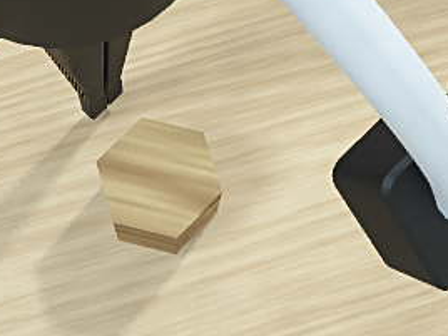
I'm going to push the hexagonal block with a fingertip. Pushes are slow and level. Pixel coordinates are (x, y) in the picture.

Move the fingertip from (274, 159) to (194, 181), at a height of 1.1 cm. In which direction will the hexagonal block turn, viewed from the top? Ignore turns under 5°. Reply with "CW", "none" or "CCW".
none
